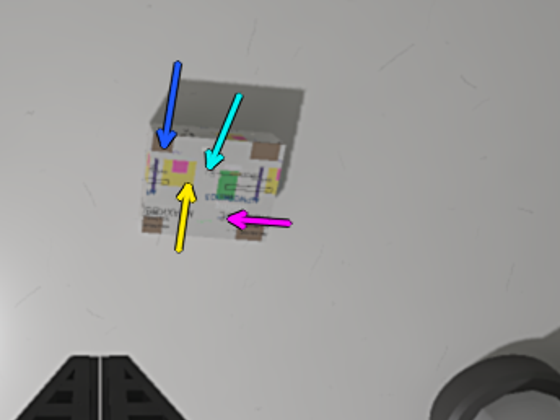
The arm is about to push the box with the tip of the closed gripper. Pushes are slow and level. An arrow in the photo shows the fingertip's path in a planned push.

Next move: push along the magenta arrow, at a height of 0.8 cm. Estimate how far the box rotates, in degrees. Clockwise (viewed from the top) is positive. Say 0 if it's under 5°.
22
